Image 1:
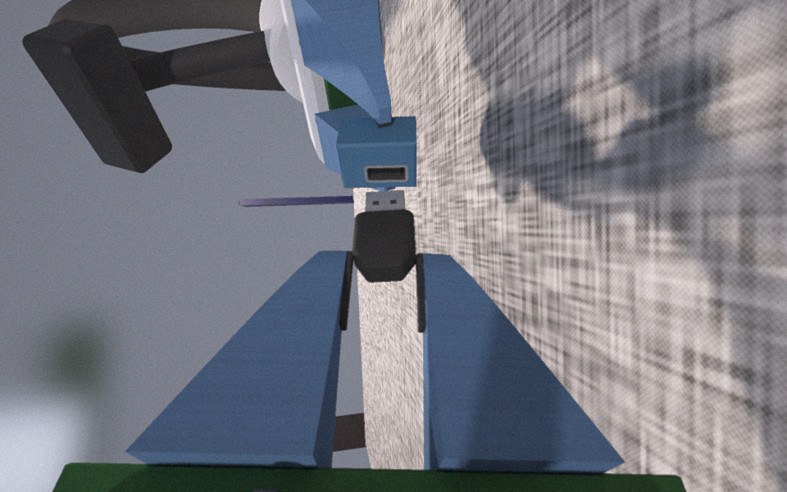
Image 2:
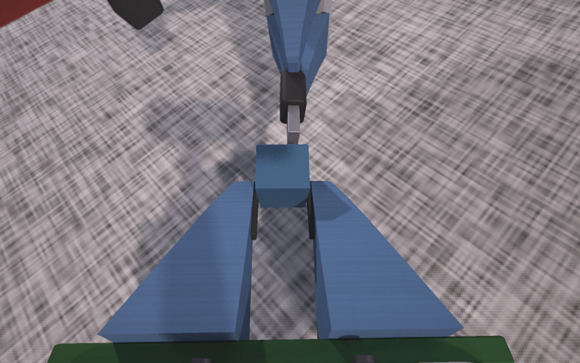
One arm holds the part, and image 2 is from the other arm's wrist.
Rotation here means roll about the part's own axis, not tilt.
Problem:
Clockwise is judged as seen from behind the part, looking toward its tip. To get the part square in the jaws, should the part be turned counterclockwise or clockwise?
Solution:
Clockwise
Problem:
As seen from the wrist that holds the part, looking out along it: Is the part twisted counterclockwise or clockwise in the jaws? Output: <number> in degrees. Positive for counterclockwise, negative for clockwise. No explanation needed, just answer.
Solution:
7
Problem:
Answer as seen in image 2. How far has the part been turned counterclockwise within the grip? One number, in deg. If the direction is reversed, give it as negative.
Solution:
-7
